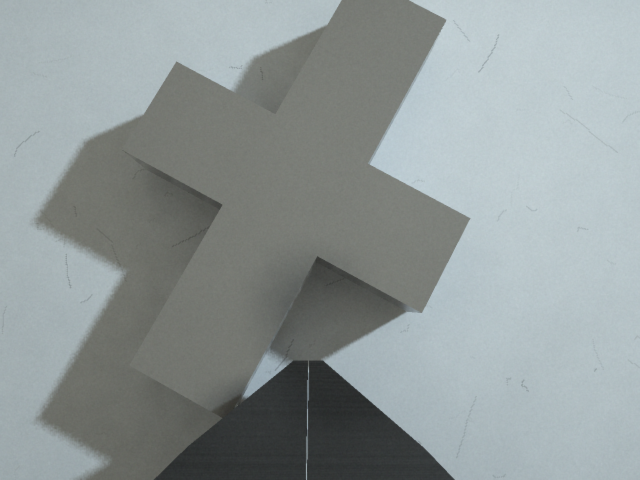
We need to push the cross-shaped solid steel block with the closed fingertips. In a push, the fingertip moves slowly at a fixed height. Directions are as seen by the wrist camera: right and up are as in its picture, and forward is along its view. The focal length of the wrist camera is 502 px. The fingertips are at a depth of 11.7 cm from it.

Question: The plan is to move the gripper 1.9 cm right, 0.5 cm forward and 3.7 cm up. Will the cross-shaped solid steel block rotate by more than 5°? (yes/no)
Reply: yes

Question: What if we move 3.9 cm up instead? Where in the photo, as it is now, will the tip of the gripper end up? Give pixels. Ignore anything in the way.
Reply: [308, 218]
